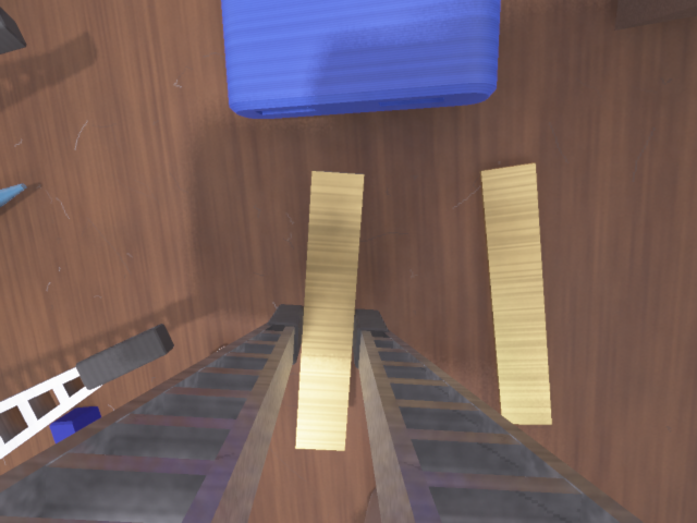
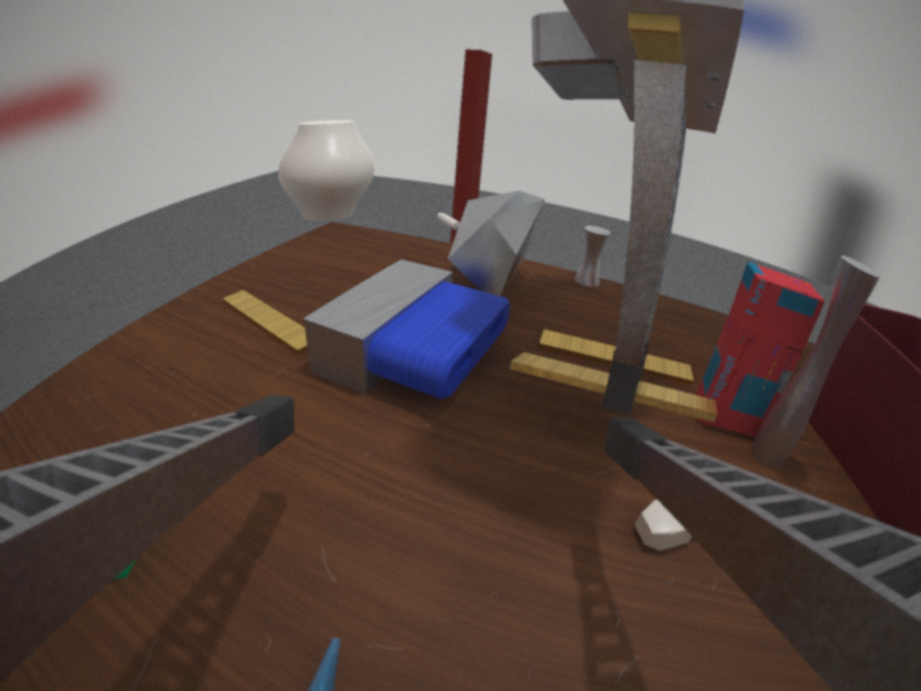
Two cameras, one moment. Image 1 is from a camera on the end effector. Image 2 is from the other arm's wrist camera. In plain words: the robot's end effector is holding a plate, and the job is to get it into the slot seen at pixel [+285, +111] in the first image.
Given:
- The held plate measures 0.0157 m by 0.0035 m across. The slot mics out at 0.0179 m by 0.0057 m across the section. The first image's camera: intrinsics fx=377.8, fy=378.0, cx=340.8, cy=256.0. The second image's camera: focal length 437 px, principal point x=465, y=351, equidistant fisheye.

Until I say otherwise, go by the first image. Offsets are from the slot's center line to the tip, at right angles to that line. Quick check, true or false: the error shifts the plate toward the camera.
True
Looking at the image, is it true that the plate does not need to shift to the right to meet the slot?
Yes
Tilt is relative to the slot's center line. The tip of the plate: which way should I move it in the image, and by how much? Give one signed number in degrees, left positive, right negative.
6°
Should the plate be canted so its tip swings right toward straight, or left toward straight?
Left
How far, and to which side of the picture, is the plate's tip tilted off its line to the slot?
6° to the right
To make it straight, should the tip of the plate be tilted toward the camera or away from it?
The tip should be tilted 5° toward the camera.
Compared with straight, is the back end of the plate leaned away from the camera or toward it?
Toward the camera
